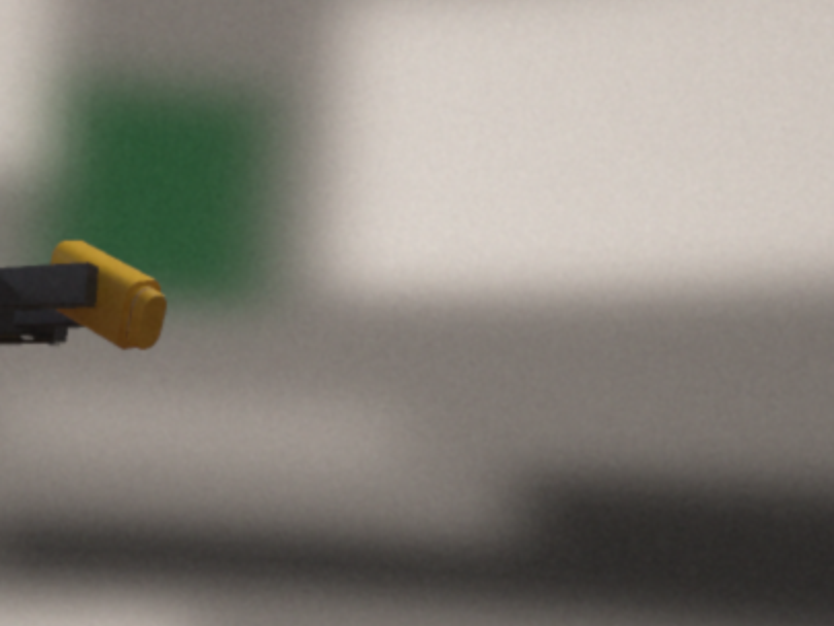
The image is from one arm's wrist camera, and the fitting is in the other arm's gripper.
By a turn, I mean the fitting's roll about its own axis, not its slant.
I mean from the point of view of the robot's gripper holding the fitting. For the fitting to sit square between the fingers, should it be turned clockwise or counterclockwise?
counterclockwise
